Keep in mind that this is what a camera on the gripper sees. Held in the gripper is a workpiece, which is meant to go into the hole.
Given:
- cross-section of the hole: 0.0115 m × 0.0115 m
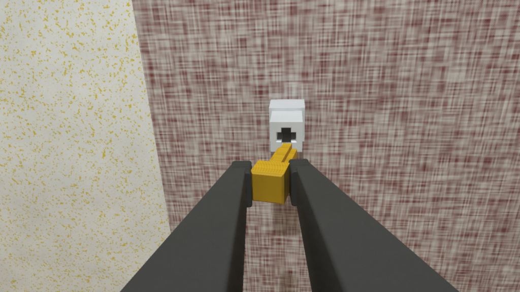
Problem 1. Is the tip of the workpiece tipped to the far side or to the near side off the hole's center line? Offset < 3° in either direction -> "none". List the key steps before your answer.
Tip at (287, 151)
30 mm back along its center line: (274, 175)
If it were straight, that would be at (286, 178)
The difference has a component of 1.3 px to the near side
At about 1.92 px/mm, that's 1.3 / 1.92 = 0.7 mm
Its back end leans asin(0.7 / 30) = 1° that way, so its tip points to the far side
Answer: none
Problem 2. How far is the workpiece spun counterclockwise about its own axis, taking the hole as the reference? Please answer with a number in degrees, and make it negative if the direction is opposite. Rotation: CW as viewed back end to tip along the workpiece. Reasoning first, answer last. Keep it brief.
Across its tip, its midline runs from (279, 151) to (296, 152)
Matched to the hole, that would run from (279, 151) to (296, 152)
So it's rolled about 0°
Answer: 0
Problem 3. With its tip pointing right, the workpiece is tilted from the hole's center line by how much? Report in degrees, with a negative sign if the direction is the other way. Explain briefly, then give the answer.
Tip at (287, 151)
30 mm back along its center line: (274, 175)
If it were straight, that would be at (286, 178)
The difference has a component of 12.4 px left
At about 2.17 px/mm, that's 12.4 / 2.17 = 5.7 mm
Its back end leans asin(5.7 / 30) = 11° that way, so its tip points right
Answer: 11
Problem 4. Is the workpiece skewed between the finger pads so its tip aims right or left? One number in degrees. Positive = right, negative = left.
16
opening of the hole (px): (286, 137)
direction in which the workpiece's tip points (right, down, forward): [0.28, -0.35, 0.89]
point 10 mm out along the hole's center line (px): (285, 143)
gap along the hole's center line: 21.0 mm
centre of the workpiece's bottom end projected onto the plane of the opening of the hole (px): (288, 137)
